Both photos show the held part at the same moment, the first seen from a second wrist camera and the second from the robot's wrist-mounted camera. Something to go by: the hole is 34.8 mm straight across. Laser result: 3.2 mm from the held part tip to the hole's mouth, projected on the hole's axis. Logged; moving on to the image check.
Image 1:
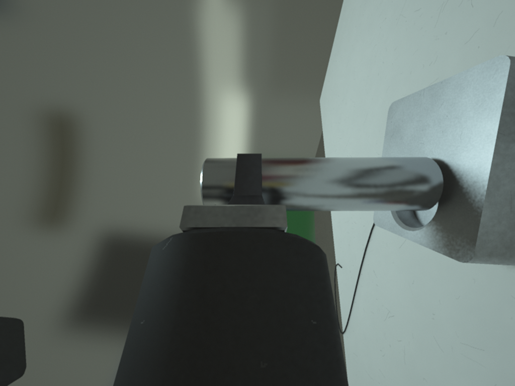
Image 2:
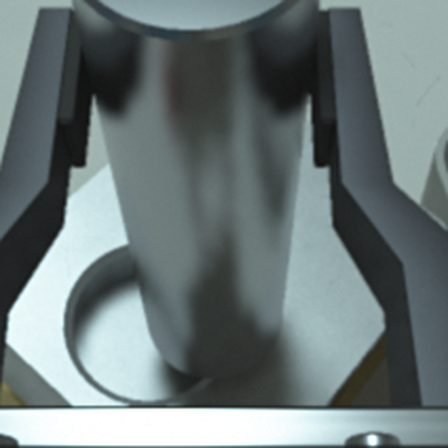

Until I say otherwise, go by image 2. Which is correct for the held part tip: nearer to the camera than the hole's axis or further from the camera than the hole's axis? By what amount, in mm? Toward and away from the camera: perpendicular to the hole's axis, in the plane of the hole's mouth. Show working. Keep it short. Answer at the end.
Image 2: leading end at [214, 310], hole at [150, 319]
Image 1: leading end at [421, 183], hole at [410, 199]
Let g be the gap along the axis, d the offset away from image 2's camera, and s the offset to the right in image 2
s ≈ 13.7 mm
In image 2 it looks 3.5 mm out along the axis: 0.35 g + 0.93 d - 0.08 s = 3.5
In image 1 it looks -4.3 mm out along the axis: 0.77 g + 0.28 d - 0.57 s = -4.3
Solving: g = 3.2 mm, d = 3.7 mm
So: further, 3.7 mm

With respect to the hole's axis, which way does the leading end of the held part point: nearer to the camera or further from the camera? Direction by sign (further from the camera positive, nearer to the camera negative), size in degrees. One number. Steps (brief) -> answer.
If it were straight, the held part would be seen about 22° from end-on
It's seen about 20° from end-on
Its rear end leans 22 - 20 = 2° nearer to the camera, so its leading end points further from the camera
So: 2

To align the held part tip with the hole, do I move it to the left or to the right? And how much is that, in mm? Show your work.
Leading end at [214, 310], hole at [150, 319]
Gap along the axis ≈ 3.2 mm
Pushed straight in, it lands at [212, 315]
Its miss has a component of 60.6 px to the right
Scale that way ≈ 4.42 px/mm
Offset = 60.6 / 4.42 = 13.7 mm
So: left, 13.7 mm

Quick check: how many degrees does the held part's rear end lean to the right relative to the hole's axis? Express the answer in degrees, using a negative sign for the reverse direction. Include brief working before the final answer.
Leading end at [214, 310]
50 mm back along its center line: [208, 211]
If it were straight, that would be at [242, 208]
The difference has a component of 32.1 px to the left
At about 5.54 px/mm, that's 32.1 / 5.54 = 5.8 mm
Its rear end leans asin(5.8 / 50) = 7° that way, so its leading end points to the right
So: -7
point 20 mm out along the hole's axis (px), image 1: [380, 197]
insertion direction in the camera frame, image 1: [0.99, 0.08, 0.08]
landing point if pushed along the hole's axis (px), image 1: [426, 184]

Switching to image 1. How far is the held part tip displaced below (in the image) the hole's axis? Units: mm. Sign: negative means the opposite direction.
-9.8

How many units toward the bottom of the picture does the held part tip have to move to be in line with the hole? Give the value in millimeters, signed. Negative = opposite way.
9.8
